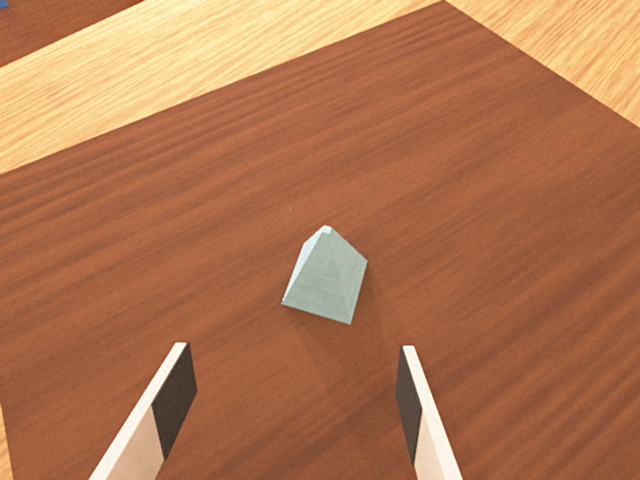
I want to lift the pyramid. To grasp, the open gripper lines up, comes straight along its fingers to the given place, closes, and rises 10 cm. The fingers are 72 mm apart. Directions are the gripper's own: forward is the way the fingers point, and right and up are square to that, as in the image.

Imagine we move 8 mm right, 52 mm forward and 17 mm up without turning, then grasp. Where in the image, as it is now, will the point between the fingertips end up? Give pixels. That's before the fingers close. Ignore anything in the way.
(319, 263)

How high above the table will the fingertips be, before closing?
21 mm

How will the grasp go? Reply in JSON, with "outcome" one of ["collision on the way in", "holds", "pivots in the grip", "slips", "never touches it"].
{"outcome": "holds"}

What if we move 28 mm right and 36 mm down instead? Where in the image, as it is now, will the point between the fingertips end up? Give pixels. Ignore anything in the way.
(369, 443)

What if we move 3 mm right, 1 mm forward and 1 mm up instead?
(303, 365)

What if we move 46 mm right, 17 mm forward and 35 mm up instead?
(424, 258)

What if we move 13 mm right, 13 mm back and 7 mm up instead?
(334, 381)
